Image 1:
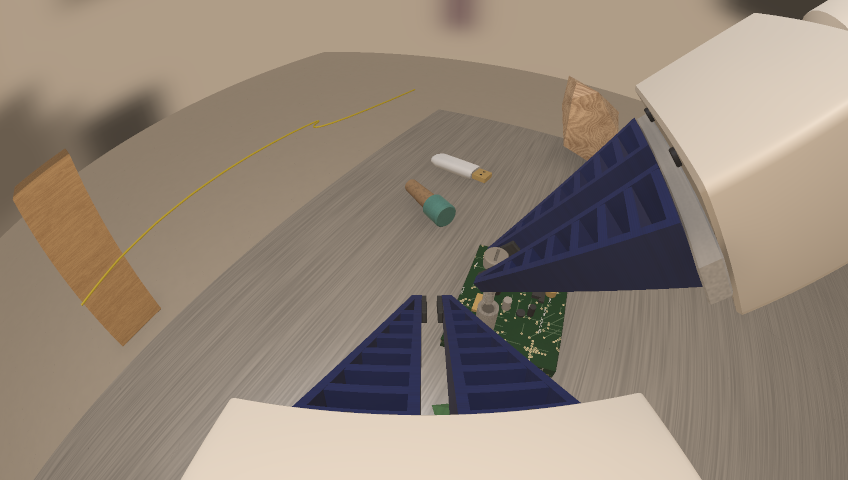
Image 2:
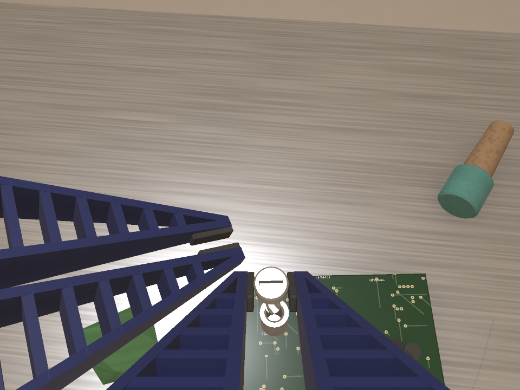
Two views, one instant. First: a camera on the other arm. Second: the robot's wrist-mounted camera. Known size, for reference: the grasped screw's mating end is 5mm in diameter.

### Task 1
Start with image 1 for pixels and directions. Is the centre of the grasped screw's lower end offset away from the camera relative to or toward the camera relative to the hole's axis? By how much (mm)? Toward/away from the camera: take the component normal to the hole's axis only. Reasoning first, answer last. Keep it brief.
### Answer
Image 1: lower end at x=487, y=300, hole at x=488, y=307
Image 2: lower end at x=272, y=306, hole at x=274, y=312
Let g be the gap along the axis, d the offset away from image 1's camera, and s the offset to the right in image 1
s ≈ -0.9 mm
In image 1 it looks 2.9 mm out along the axis: 0.62 g + 0.79 d = 2.9
In image 2 it looks -0.5 mm across the axis (right is positive): 0.99 d + 0.12 s = -0.5
Solving: g = 5.2 mm, d = -0.4 mm
So: Toward, 0.4 mm
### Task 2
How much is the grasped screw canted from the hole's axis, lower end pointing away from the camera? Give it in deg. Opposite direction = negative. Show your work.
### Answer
If it were straight, the grasped screw would be seen about 39° from end-on
It's seen about 38° from end-on
Its top leans 39 - 38 = 1° toward the camera, so its lower end points away from the camera
So: 1
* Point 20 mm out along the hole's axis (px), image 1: x=495, y=276
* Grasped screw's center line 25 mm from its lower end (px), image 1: x=496, y=259
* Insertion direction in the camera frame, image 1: [0.00, 0.75, 0.66]
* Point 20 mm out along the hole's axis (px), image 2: x=274, y=297
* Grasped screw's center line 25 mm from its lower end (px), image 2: x=271, y=285
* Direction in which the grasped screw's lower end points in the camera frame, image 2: [0.04, 0.44, 0.90]
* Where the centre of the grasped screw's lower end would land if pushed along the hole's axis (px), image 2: x=272, y=309
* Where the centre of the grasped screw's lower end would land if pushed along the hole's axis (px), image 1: x=486, y=307
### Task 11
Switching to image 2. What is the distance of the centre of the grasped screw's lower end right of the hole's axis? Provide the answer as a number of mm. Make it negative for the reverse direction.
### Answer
-0.5
